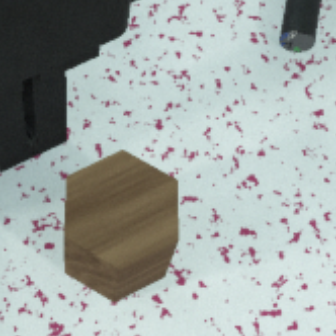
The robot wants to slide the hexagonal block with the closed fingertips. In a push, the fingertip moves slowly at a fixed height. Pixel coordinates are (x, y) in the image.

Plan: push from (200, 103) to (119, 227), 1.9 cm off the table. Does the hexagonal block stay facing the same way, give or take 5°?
Yes
